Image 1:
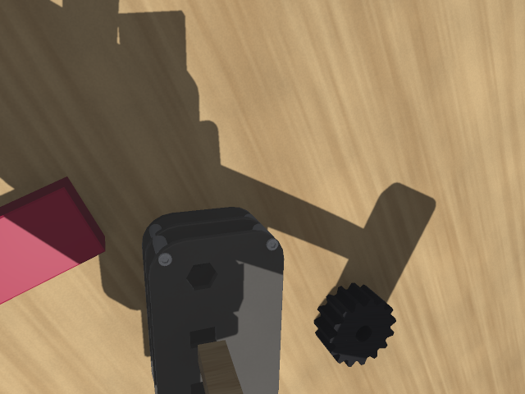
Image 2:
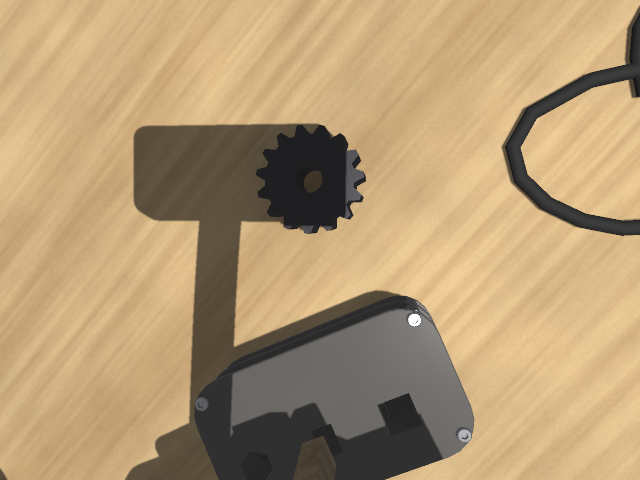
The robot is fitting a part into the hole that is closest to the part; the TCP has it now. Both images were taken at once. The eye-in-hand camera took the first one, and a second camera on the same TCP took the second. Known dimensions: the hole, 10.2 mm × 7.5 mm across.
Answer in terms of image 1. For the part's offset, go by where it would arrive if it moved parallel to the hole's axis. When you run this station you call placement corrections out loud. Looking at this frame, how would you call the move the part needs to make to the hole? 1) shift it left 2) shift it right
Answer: 1
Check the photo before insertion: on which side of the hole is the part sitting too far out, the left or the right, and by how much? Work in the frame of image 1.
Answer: The right, 1.0 mm
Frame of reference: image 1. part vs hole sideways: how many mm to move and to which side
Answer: 1.0 mm, left
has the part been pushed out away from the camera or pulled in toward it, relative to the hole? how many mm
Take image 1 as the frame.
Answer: pulled in toward the camera, 0.6 mm
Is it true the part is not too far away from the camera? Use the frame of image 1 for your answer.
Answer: Yes
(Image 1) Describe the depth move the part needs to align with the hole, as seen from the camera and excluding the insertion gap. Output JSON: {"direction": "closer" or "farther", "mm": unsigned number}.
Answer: {"direction": "farther", "mm": 0.6}
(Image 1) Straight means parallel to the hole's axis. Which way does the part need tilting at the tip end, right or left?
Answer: Left
